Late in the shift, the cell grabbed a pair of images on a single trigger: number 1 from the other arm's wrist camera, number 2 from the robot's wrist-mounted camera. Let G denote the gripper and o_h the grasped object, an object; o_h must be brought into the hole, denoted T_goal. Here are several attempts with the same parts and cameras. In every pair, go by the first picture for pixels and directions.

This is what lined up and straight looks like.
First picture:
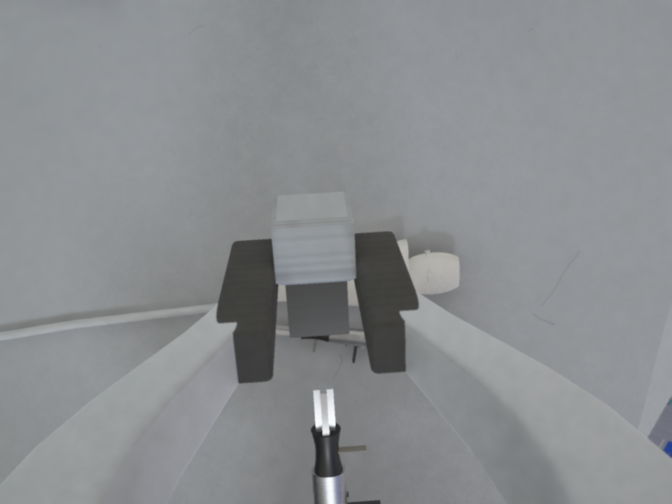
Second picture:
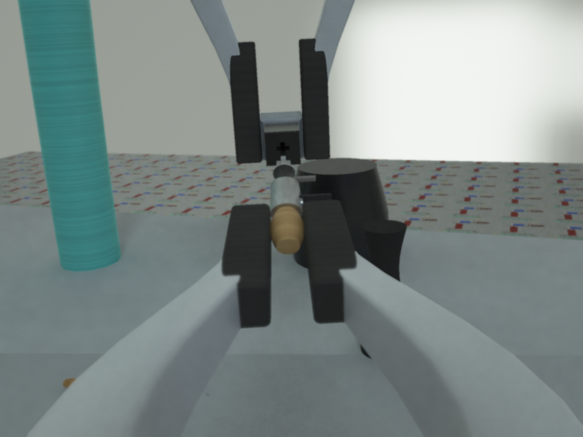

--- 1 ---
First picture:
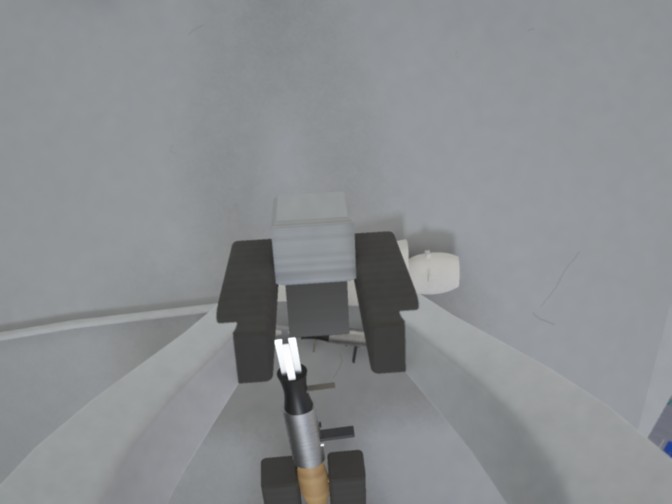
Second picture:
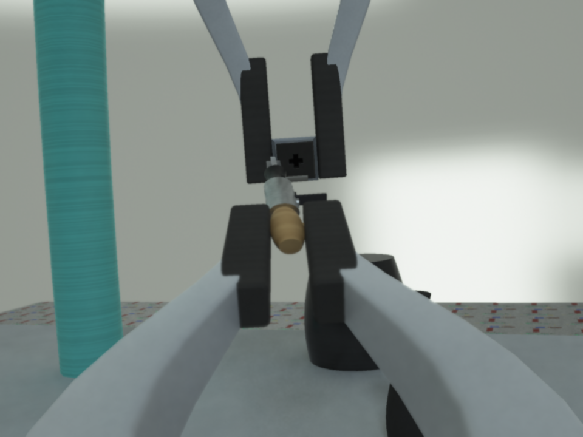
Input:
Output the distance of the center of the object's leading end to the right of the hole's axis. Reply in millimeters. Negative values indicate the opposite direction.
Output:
-6.8
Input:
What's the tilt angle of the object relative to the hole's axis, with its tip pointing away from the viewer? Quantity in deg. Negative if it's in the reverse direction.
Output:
-14
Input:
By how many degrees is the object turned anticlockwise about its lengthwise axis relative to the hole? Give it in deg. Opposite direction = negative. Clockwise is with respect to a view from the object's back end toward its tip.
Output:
-1
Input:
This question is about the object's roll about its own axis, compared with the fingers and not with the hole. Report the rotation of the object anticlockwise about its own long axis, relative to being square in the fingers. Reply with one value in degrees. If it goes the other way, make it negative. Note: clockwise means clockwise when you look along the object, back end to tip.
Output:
0
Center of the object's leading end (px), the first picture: (284, 336)
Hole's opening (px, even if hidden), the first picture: (318, 321)
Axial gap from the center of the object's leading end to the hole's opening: 2.8 mm

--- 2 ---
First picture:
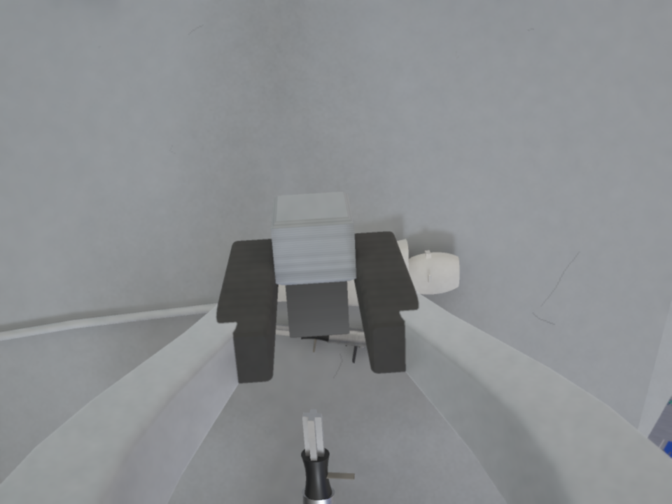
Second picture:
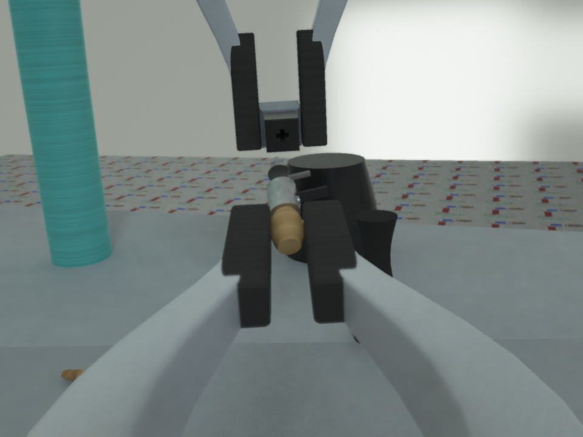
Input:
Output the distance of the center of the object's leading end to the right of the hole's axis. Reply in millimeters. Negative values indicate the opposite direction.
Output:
-2.6
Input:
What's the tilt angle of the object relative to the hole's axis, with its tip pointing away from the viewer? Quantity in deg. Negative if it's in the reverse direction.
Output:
0
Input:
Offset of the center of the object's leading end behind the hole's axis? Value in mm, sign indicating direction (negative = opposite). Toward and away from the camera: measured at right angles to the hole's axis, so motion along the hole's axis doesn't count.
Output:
2.2
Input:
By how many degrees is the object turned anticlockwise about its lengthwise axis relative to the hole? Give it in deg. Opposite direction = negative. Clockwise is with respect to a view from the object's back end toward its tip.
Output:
10
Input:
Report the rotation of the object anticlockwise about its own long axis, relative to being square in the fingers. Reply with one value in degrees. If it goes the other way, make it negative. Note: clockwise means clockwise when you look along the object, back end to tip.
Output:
10
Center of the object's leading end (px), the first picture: (312, 414)
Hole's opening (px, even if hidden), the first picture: (318, 321)
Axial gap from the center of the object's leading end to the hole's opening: 23.9 mm

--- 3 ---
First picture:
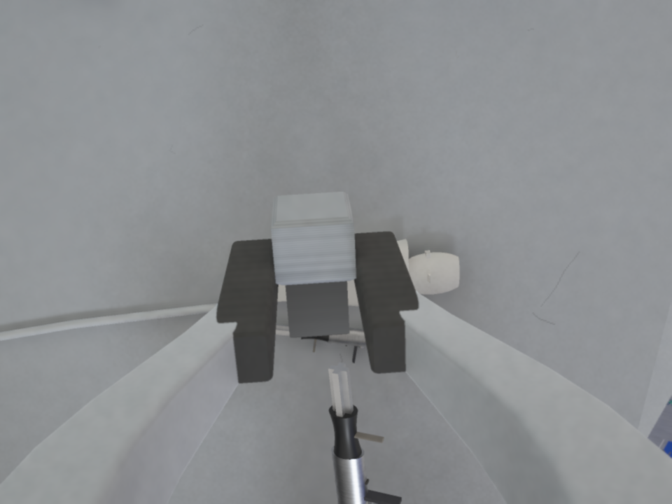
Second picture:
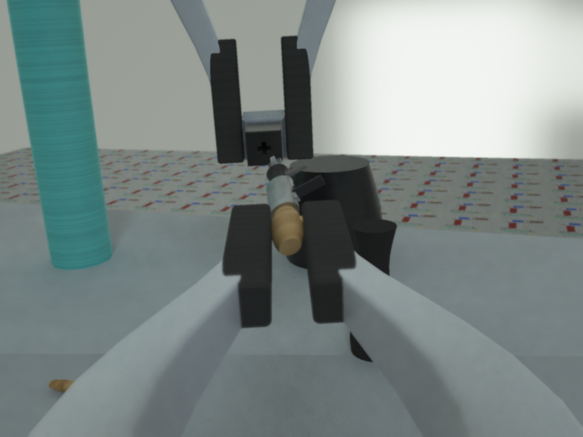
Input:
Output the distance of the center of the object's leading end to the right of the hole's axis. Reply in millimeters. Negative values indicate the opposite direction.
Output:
3.4
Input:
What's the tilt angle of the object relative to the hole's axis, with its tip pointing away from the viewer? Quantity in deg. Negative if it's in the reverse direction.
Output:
0
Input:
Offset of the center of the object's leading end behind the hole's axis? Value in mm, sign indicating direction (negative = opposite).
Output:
1.1
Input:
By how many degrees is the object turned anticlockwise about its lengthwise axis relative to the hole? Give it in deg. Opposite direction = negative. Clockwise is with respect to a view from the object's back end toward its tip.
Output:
25
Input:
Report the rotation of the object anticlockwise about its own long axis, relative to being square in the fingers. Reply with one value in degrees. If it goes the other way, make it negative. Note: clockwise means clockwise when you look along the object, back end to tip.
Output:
25
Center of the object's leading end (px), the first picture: (338, 368)
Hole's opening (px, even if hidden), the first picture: (318, 321)
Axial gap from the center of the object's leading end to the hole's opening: 11.8 mm

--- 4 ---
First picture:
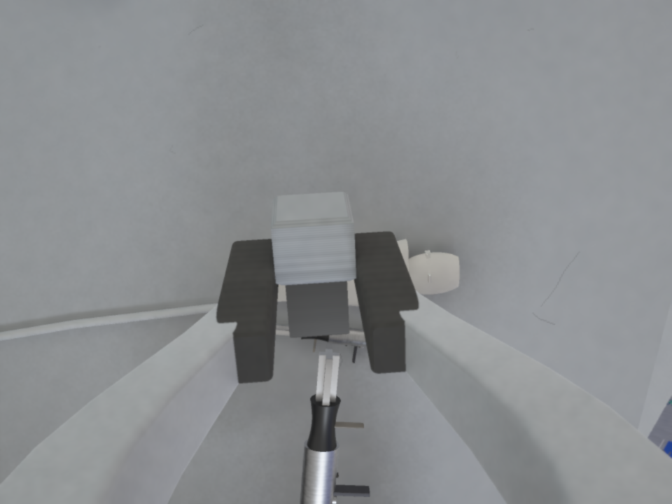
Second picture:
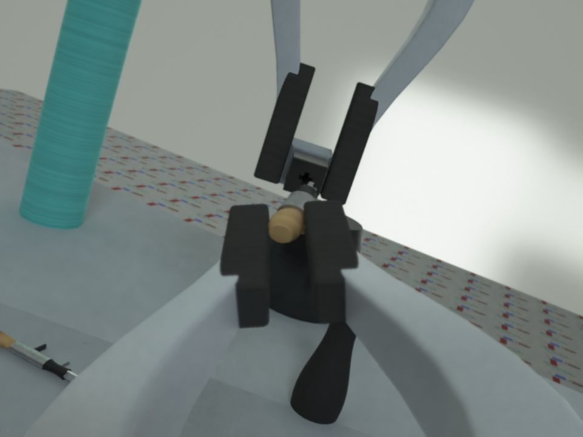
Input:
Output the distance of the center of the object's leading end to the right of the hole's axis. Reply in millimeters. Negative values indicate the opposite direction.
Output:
1.7
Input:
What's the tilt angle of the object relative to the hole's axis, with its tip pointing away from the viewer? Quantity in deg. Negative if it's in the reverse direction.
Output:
4
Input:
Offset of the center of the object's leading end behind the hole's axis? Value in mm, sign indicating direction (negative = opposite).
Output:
0.4
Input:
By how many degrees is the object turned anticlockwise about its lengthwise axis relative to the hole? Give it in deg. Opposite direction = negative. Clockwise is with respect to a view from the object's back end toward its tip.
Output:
1
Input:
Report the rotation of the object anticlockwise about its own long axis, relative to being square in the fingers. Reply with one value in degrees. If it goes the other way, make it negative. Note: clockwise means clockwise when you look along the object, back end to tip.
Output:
-20
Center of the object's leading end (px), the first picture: (329, 353)
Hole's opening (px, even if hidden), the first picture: (318, 321)
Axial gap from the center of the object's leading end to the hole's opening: 7.8 mm
